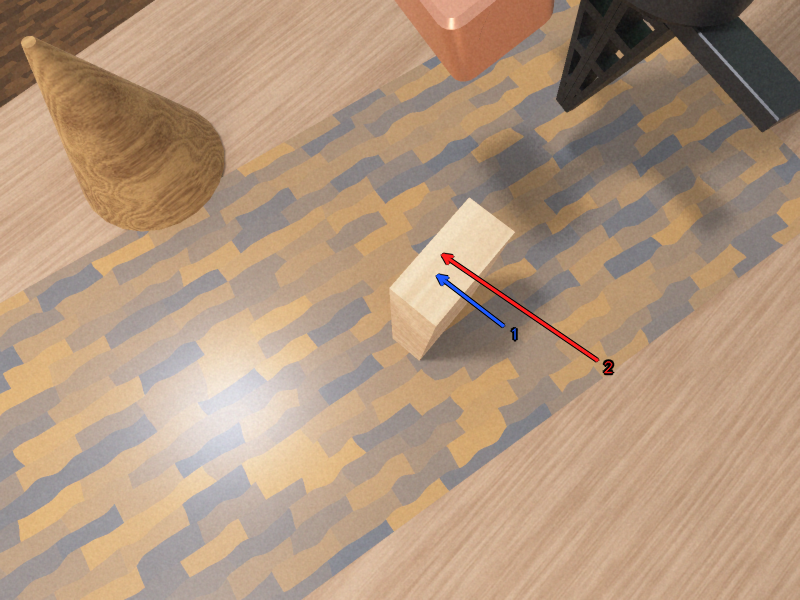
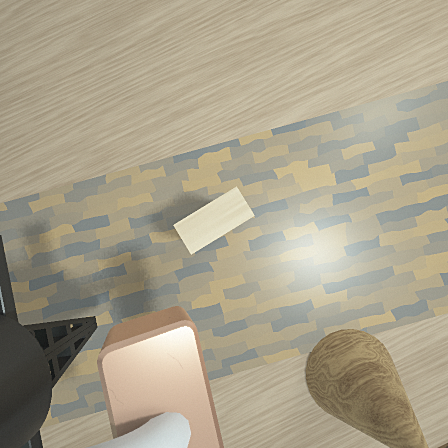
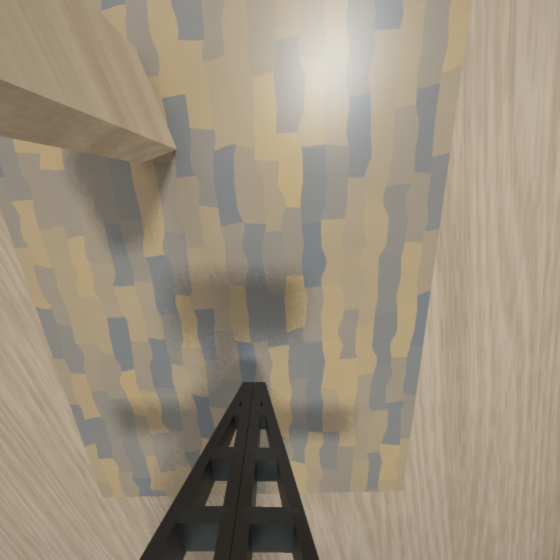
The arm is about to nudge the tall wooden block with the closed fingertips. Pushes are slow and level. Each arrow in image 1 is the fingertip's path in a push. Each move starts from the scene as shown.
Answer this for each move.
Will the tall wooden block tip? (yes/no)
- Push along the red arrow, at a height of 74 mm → yes
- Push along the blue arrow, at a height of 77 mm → yes
